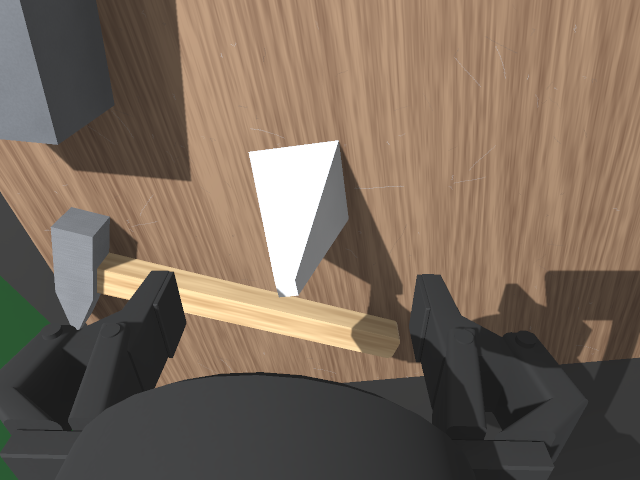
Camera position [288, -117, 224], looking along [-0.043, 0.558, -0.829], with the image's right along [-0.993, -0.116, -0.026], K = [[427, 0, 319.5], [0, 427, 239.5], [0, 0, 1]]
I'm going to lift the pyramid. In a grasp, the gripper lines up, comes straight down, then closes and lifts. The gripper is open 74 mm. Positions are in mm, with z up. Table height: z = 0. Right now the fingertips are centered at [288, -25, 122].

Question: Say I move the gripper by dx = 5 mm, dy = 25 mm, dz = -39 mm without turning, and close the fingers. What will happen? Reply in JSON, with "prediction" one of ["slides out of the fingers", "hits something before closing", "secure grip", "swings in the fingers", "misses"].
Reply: {"prediction": "secure grip"}
